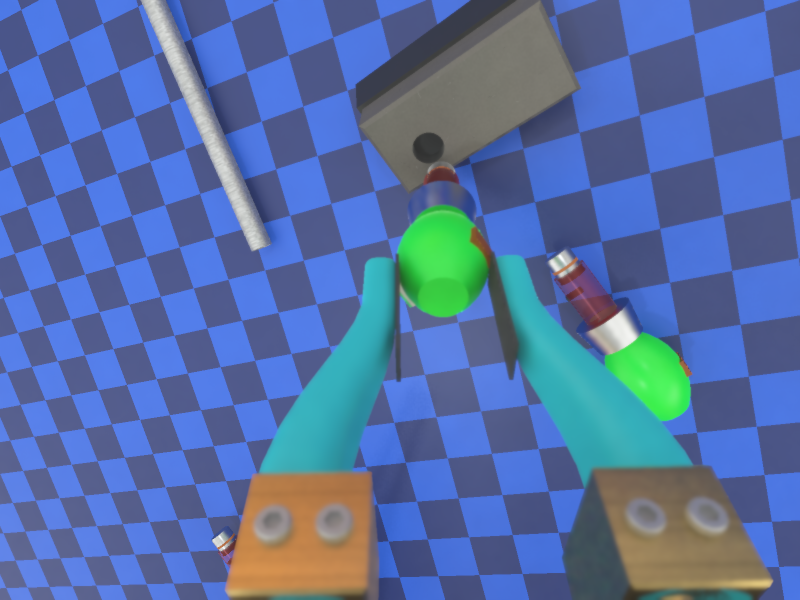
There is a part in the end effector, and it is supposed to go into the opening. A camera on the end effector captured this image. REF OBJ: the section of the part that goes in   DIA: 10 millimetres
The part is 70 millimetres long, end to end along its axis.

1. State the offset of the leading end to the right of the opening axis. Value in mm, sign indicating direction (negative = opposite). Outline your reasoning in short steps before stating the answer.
Leading end at (441, 174), opening at (428, 148)
Gap along the axis ≈ 3.3 mm
Pushed straight in, it lands at (440, 170)
Its miss has a component of 10.8 px right
Scale that way ≈ 2.88 px/mm
Offset = 10.8 / 2.88 = 3.8 mm
So: +3.8
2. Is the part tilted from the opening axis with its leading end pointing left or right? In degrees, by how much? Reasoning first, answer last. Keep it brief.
Leading end at (441, 174)
50 mm back along its center line: (442, 252)
If it were straight, that would be at (448, 252)
The difference has a component of 5.8 px left
At about 3.65 px/mm, that's 5.8 / 3.65 = 1.6 mm
Its rear end leans asin(1.6 / 50) = 2° that way, so its leading end points right
So: Right, 2 degrees
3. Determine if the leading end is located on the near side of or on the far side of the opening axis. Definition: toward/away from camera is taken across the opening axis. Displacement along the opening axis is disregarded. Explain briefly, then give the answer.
Leading end at (441, 174), opening at (428, 148)
Gap along the axis ≈ 3.3 mm
Pushed straight in, it lands at (440, 170)
Its miss has a component of 23.1 px to the far side
Scale that way ≈ 2.72 px/mm
Offset = 23.1 / 2.72 = 8.5 mm
So: Far side
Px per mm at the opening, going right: 2.9
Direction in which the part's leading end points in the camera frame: [0.05, -0.62, 0.78]
